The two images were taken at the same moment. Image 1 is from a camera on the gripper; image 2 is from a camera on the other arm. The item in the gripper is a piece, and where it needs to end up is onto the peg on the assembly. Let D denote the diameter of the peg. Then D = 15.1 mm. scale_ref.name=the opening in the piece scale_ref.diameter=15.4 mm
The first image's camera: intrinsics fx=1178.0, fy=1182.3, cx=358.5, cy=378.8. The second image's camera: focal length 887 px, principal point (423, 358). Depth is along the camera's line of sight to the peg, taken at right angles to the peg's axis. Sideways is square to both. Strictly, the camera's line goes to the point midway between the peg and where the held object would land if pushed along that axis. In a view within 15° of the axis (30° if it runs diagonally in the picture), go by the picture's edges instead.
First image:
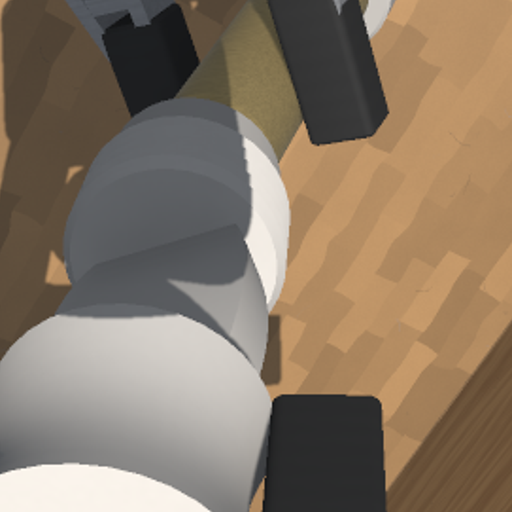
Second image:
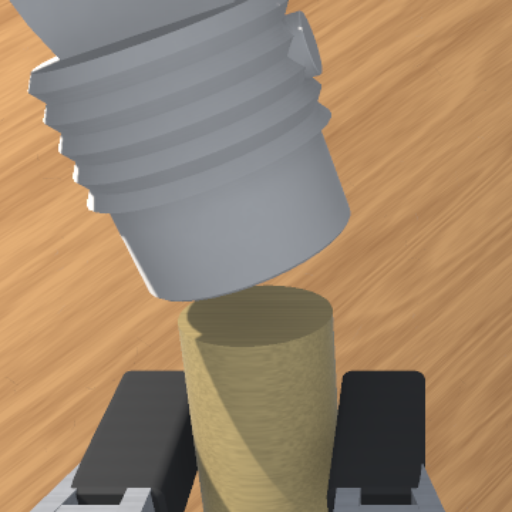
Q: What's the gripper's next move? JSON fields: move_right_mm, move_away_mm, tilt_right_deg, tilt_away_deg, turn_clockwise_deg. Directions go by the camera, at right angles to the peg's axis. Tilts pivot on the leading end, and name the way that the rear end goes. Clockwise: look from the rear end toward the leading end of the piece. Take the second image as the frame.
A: {"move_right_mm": 0.0, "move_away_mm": 0.0, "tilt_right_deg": 17, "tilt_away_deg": 0, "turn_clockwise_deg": 0}
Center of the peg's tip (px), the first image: (214, 150)
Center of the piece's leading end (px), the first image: (195, 179)
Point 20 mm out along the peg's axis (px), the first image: (153, 243)
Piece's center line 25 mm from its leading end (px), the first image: (169, 283)
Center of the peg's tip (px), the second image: (256, 313)
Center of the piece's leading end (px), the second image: (250, 248)
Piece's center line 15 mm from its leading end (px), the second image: (184, 96)
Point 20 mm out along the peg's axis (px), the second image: (237, 107)
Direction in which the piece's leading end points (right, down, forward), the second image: [0.29, 0.83, 0.48]
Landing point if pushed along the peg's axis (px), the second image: (256, 313)
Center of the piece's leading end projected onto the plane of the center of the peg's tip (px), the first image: (214, 150)
